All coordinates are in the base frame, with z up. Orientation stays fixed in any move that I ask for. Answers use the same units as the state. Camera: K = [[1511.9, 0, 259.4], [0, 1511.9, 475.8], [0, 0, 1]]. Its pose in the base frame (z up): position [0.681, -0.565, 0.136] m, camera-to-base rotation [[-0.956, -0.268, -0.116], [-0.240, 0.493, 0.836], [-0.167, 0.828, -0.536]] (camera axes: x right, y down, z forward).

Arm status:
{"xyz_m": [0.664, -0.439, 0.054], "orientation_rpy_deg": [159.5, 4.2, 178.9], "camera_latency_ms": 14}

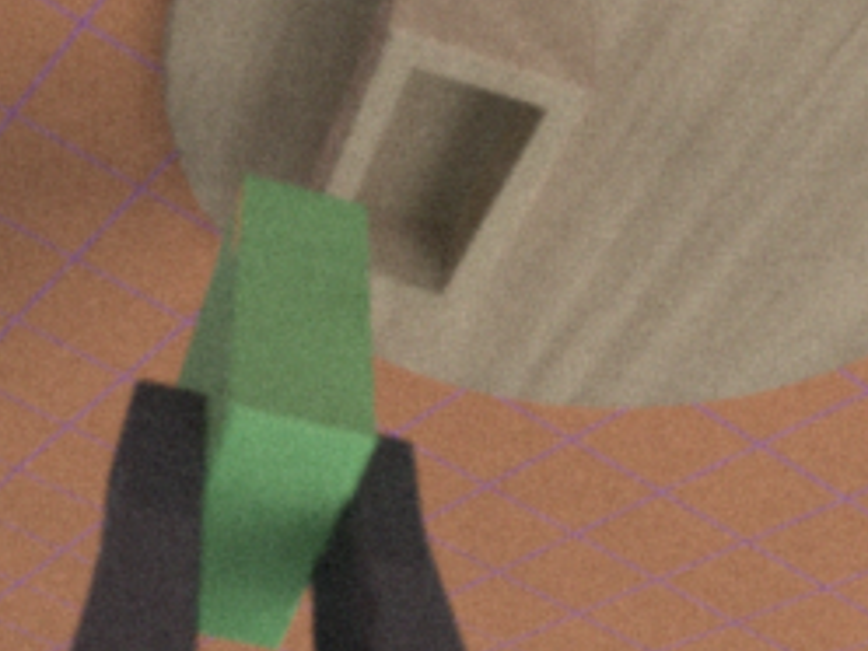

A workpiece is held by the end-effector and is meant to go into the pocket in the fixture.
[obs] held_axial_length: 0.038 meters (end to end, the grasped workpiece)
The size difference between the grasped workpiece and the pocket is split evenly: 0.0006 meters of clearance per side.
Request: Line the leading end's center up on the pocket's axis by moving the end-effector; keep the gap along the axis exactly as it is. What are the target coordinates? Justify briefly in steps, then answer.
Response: Now at [0.664, -0.439, 0.054]
Move by [-0.014, -0.013, 0.000]
x: 0.664 - 0.014 = 0.650
y: -0.439 - 0.013 = -0.452
z: 0.054 + 0.000 = 0.054
Answer: [0.650, -0.452, 0.054]
